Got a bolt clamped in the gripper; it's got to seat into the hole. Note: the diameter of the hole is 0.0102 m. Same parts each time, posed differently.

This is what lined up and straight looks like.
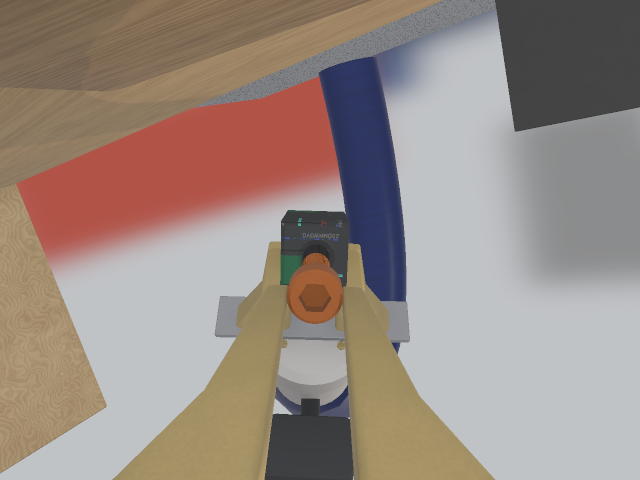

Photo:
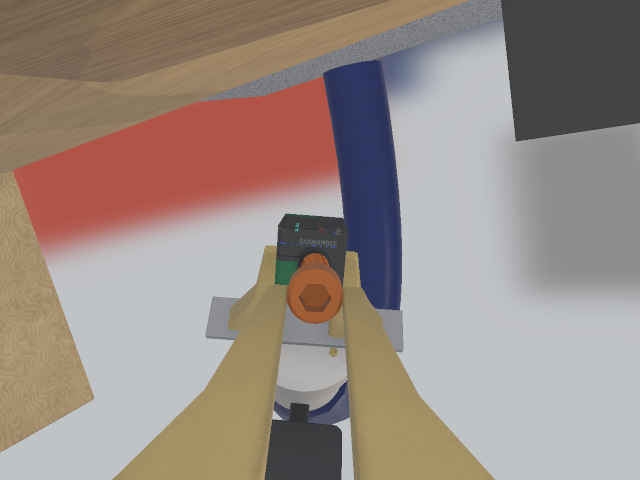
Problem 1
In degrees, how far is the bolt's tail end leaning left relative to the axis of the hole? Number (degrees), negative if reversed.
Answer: -1
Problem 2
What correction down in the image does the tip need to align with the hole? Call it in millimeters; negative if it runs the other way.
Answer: 1.6
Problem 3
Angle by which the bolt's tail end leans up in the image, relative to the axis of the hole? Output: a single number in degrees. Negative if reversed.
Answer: 0
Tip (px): (315, 266)
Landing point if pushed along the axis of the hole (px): (315, 260)

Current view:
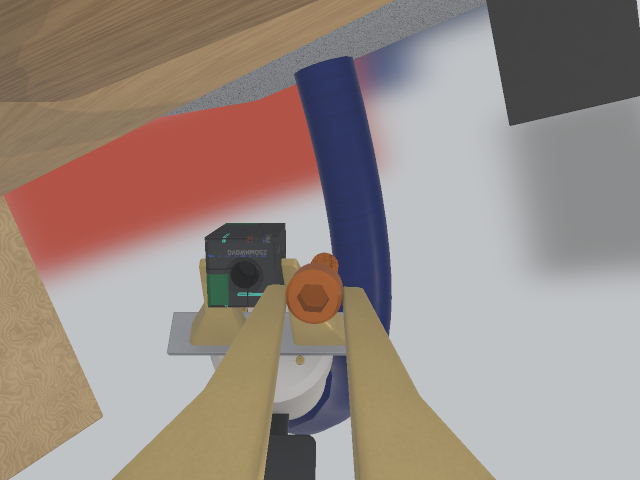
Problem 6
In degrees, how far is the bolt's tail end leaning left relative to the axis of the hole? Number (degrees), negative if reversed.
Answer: 6
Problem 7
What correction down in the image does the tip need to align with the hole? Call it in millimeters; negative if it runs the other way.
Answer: 4.0
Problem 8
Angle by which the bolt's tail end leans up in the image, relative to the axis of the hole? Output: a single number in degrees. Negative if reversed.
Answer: 0
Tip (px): (324, 265)
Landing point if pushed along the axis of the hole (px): (324, 265)

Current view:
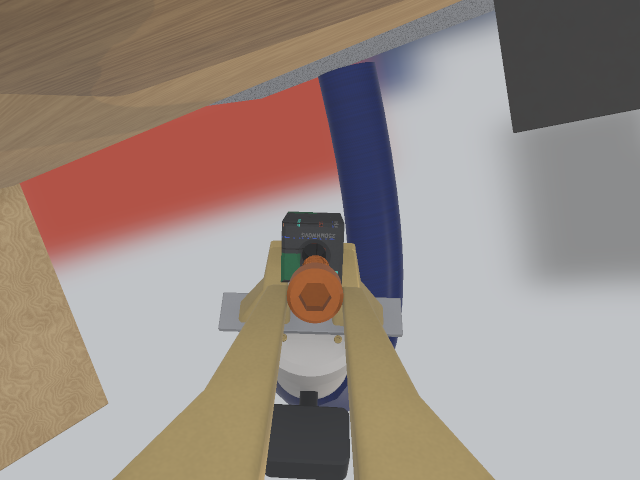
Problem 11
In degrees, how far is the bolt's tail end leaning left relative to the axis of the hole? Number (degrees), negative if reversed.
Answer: 0
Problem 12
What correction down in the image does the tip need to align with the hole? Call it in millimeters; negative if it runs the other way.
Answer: 1.4
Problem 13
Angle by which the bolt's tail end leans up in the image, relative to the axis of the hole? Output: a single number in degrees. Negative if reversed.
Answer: 2
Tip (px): (315, 268)
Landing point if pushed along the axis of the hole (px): (316, 252)

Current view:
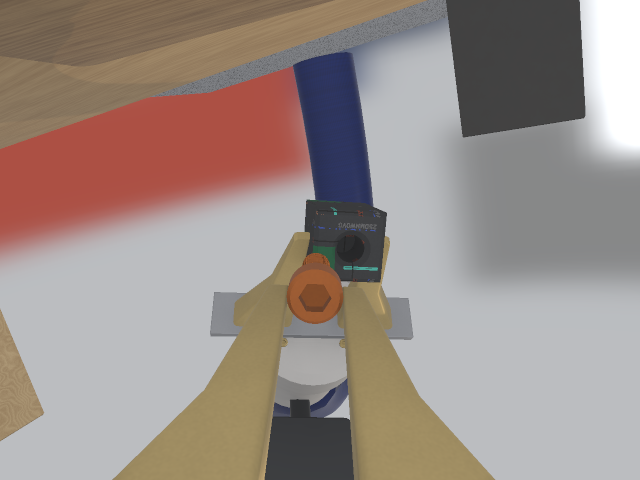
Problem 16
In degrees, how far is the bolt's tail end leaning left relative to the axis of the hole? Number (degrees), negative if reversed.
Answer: 7
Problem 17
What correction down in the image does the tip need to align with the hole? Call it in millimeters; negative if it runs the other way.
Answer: -5.2
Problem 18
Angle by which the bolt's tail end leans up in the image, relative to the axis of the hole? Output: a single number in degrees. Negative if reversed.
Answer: 0
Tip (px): (315, 266)
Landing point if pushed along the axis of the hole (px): (315, 264)

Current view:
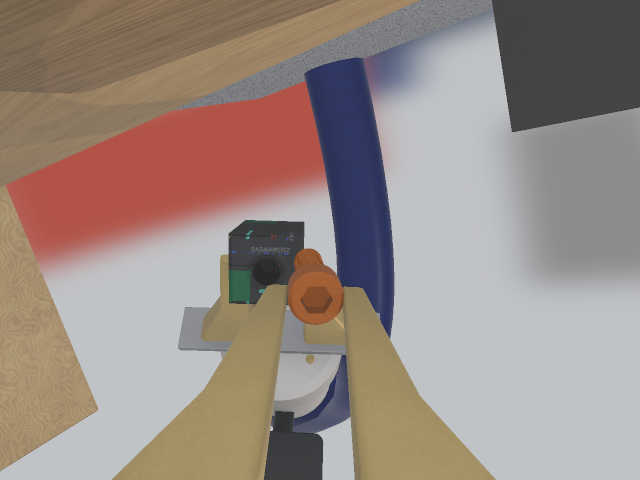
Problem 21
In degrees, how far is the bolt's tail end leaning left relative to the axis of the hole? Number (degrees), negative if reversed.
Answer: -5
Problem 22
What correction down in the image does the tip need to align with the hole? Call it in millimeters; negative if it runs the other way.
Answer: 5.0
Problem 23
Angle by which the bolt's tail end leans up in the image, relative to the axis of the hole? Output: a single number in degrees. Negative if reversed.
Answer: -4
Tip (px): (307, 261)
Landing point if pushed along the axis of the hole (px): (308, 259)
